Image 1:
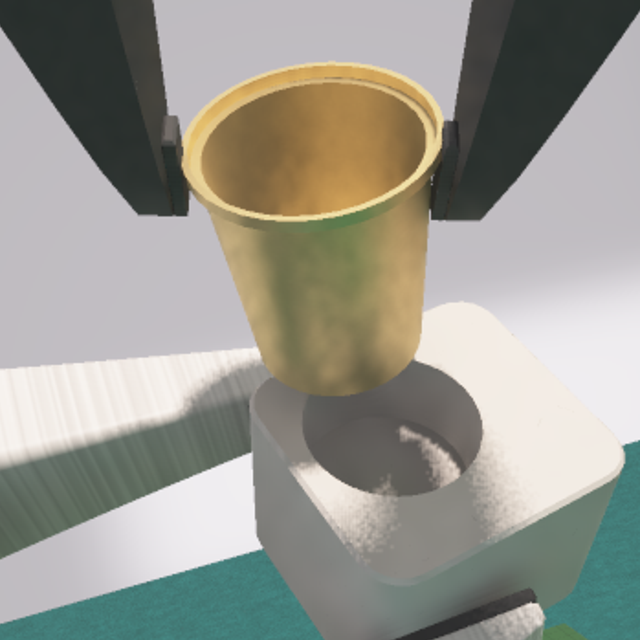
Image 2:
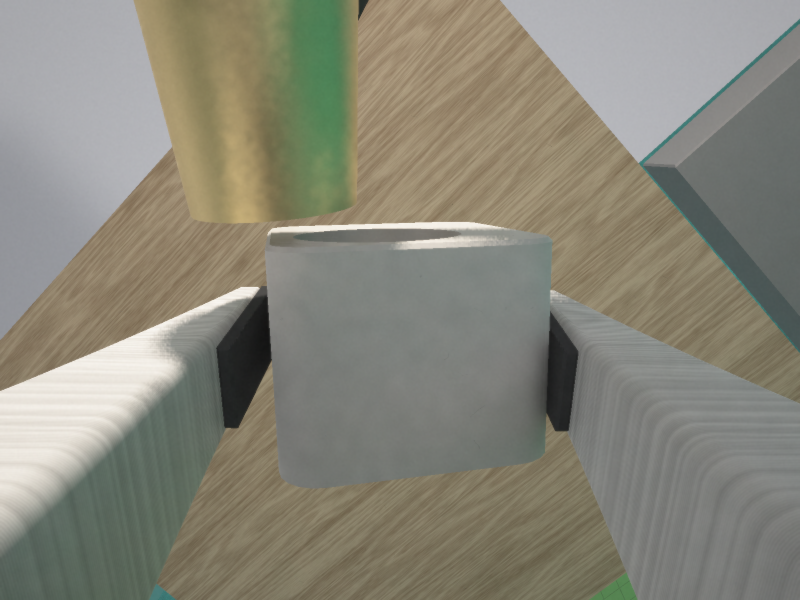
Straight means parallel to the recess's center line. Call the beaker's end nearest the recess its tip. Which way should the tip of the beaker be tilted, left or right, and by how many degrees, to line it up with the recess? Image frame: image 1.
Left, 7 degrees

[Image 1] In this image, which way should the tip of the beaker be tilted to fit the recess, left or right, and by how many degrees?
Left, 7 degrees

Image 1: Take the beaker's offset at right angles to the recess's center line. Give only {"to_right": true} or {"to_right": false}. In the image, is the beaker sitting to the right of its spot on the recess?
{"to_right": false}

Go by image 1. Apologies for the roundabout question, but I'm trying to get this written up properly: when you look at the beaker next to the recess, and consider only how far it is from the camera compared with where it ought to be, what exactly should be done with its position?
Move it closer to the camera

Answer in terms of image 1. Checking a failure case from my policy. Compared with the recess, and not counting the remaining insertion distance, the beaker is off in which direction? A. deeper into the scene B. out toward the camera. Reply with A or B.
A

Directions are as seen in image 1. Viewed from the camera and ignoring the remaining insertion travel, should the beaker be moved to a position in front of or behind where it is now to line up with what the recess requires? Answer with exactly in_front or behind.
in_front
